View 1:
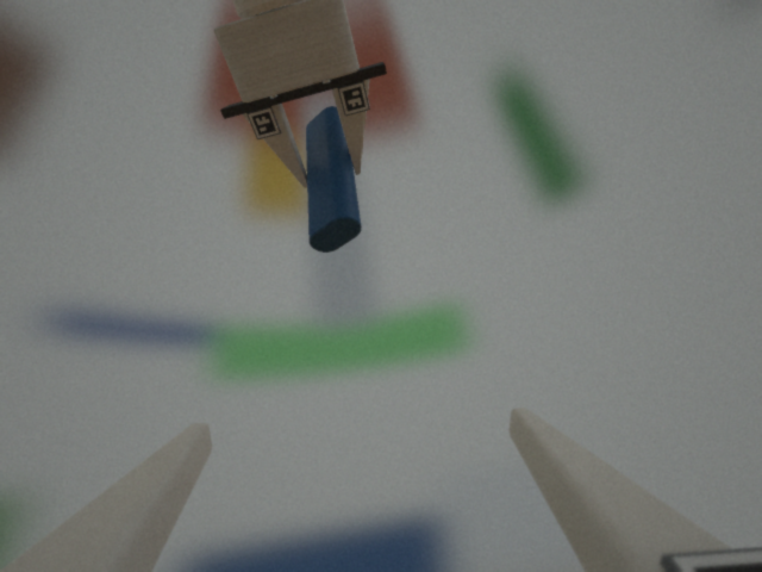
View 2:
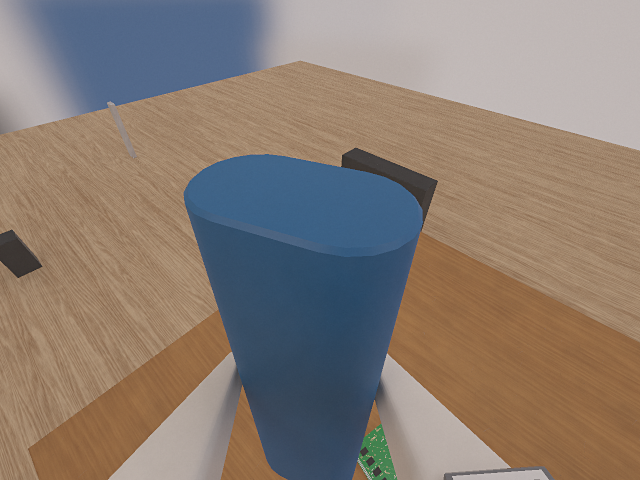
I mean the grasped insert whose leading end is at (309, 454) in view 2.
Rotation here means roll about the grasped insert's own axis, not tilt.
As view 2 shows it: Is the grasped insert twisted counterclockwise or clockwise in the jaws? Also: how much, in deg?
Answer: 26° clockwise
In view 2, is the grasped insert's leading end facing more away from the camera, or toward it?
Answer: Away
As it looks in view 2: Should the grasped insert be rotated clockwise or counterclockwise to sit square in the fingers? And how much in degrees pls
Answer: 26° counterclockwise
